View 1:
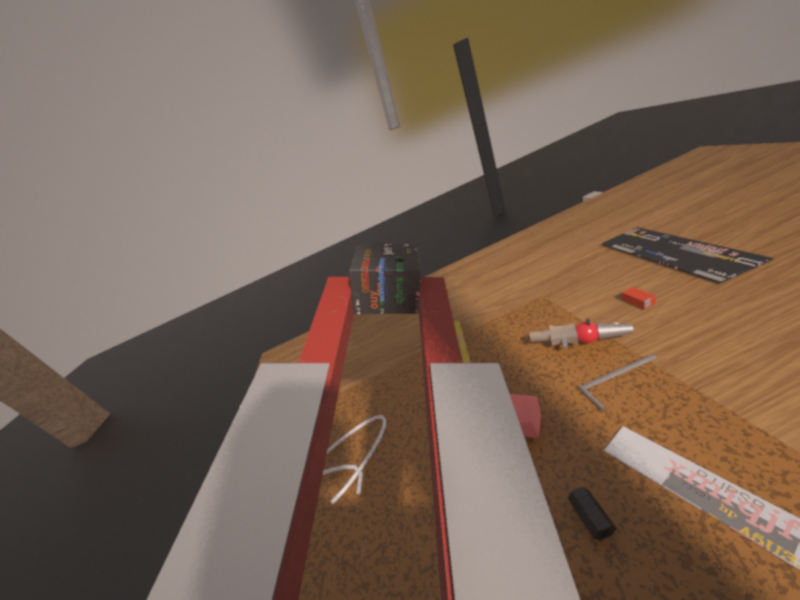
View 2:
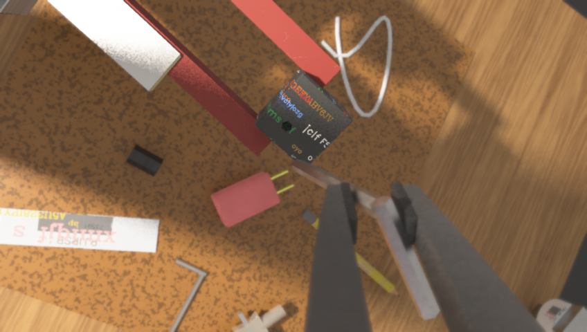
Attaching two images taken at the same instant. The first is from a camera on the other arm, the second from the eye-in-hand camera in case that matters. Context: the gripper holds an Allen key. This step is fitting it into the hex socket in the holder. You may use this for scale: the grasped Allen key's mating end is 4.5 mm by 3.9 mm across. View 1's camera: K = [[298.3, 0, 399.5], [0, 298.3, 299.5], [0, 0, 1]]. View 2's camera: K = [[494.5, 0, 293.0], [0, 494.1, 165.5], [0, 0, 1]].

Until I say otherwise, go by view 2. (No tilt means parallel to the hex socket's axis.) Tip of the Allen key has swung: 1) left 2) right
1
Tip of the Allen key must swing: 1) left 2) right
2
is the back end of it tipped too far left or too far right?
right
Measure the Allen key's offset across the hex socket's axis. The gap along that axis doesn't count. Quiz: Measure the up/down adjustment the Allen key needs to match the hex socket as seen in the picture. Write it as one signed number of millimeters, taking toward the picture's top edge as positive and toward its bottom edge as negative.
+1.2 mm
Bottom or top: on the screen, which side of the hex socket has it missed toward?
bottom
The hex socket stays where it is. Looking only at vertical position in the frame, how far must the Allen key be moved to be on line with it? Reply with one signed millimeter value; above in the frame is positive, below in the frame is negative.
+1.2 mm
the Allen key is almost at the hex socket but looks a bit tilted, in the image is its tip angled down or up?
its tip is angled down.
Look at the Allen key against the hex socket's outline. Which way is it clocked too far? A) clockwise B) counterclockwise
A
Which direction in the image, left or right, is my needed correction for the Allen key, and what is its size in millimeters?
Left, 3.7 mm
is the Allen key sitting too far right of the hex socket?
yes
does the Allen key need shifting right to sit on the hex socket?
no
